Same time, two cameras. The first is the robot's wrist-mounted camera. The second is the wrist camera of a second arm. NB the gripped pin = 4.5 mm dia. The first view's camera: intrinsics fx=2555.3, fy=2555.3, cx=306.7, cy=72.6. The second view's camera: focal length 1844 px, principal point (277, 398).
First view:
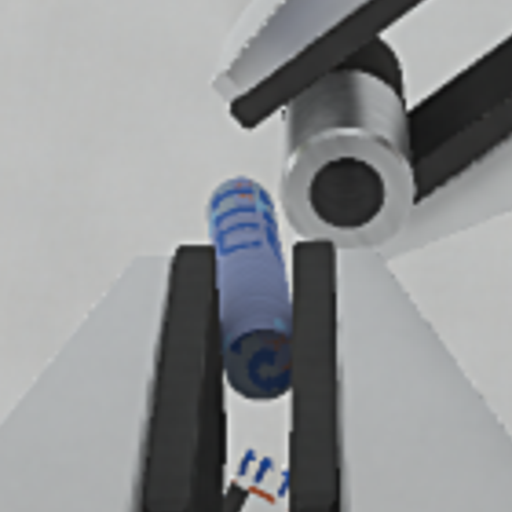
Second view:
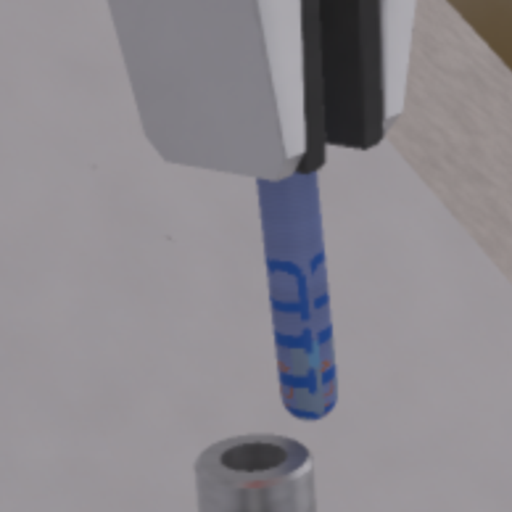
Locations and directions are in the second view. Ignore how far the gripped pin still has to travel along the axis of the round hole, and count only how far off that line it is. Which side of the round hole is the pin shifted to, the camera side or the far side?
The far side, 5.6 mm.
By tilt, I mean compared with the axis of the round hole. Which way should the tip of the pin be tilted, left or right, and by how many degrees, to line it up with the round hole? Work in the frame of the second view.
Left, 2.8 degrees
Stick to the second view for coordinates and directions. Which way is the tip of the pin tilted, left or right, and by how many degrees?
Right, 2.8 degrees
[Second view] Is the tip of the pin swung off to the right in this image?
Yes.
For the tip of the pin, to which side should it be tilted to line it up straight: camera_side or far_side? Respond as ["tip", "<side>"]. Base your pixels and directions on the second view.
["tip", "camera_side"]
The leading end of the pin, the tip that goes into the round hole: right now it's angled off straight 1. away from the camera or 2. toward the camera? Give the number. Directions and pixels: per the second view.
1
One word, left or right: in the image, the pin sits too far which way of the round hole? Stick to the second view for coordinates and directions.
right
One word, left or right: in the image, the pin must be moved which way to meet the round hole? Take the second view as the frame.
left
